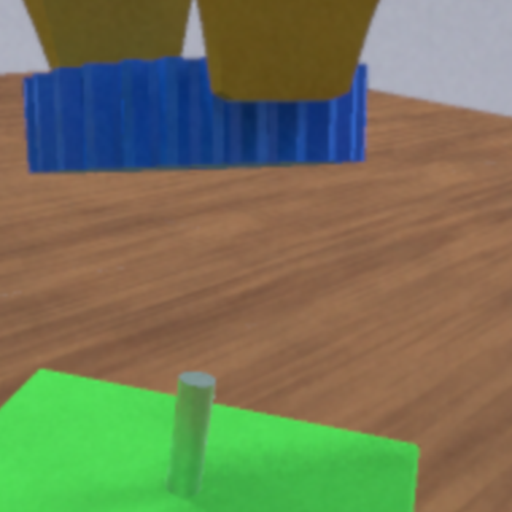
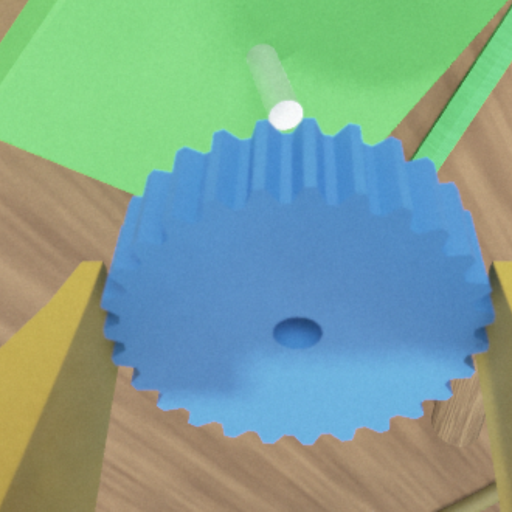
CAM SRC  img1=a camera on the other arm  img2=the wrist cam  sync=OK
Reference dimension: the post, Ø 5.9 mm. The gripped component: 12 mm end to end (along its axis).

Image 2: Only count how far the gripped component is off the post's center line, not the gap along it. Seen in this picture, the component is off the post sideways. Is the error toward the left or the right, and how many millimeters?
Toward the left, 6.2 mm

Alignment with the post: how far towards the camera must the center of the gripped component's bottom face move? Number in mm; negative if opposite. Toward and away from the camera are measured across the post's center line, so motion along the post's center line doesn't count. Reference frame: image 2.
0.2

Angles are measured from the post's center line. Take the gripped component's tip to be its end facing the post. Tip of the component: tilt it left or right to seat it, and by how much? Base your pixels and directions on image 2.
Left by 14°
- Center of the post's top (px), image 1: [197, 378]
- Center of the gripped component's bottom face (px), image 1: [194, 167]
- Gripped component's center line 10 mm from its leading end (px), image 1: [193, 92]
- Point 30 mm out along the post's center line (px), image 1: [224, 182]
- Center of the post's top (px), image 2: [285, 115]
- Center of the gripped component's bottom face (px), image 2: [297, 258]
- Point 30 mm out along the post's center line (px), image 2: [338, 237]
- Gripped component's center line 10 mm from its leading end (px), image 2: [297, 318]
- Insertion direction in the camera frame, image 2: [-0.25, -0.51, 0.82]
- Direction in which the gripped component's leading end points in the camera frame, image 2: [0.00, -0.55, 0.84]
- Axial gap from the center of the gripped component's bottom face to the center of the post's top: 30.6 mm
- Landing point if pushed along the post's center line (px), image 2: [252, 129]
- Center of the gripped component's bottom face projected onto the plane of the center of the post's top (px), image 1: [170, 365]
